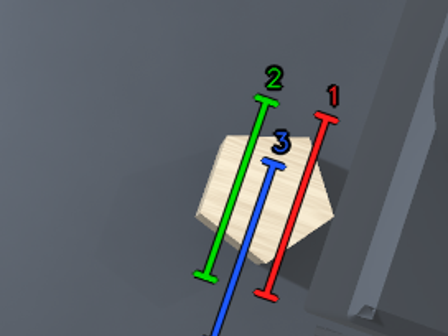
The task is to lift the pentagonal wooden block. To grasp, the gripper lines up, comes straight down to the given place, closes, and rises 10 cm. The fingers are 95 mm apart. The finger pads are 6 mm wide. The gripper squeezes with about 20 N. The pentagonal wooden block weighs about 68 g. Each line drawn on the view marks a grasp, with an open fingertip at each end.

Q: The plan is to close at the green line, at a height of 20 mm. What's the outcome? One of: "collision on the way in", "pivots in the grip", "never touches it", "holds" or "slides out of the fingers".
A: holds
